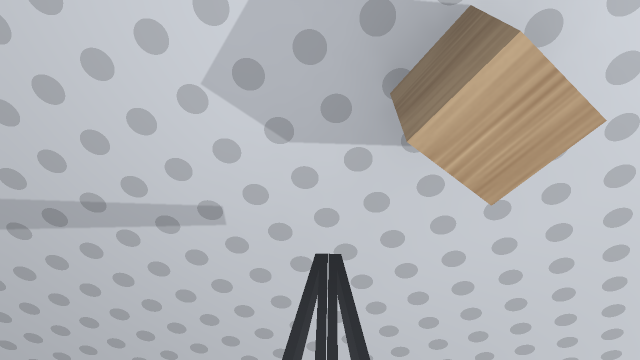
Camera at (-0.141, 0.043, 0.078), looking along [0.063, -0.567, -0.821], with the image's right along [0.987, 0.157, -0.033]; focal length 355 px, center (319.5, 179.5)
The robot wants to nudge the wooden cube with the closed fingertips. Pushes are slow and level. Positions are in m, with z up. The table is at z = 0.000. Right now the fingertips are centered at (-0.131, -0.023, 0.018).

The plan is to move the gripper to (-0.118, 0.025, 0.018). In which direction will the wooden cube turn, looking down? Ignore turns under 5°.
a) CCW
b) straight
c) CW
c
